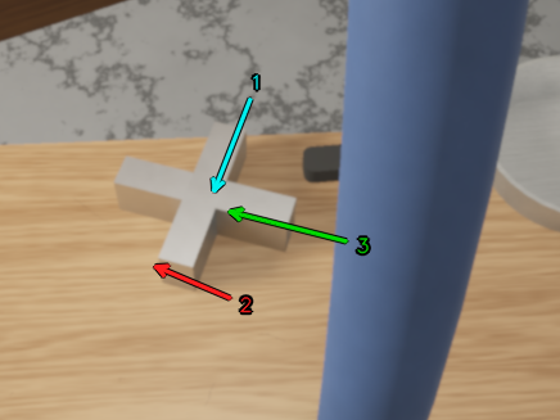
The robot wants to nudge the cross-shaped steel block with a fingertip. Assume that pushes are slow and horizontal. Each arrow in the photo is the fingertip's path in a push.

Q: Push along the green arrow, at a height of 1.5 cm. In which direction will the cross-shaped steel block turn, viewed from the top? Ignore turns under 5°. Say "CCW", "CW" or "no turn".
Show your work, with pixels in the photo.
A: The push goes from (345, 241) to (230, 211).
In the photo, it goes mostly left.
The center of mass is at (205, 204).
The push's line passes through the center of mass.
Pushing left, through the center of mass, slides it with almost no turn.
Answer: no turn
